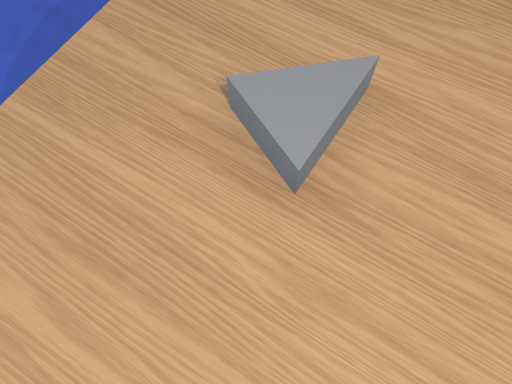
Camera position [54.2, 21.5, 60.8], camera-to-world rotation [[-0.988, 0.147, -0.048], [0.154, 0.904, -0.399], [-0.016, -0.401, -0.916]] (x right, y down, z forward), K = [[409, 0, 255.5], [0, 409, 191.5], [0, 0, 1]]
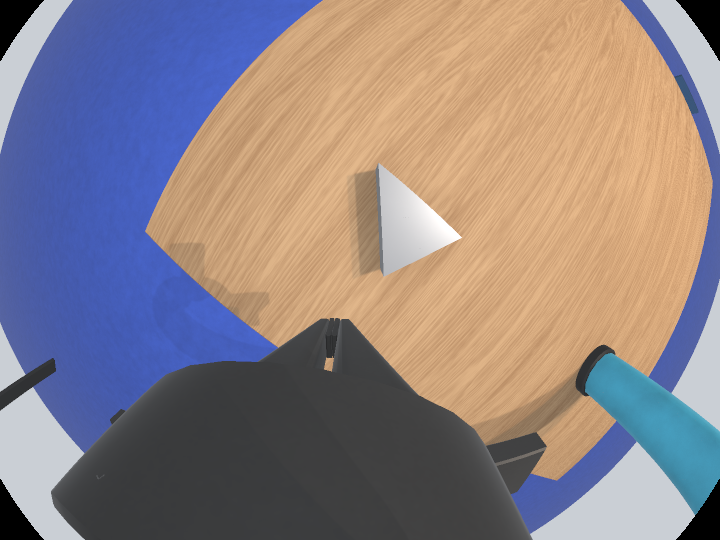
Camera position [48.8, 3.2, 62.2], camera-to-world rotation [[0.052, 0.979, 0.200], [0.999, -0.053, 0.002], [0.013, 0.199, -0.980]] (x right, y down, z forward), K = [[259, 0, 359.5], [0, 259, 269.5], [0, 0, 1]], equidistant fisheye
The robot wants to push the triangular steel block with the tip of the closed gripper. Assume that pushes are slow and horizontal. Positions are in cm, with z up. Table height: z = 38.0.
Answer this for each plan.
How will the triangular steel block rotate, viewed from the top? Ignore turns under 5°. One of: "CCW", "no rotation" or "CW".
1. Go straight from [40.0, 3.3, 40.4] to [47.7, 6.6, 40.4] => no rotation
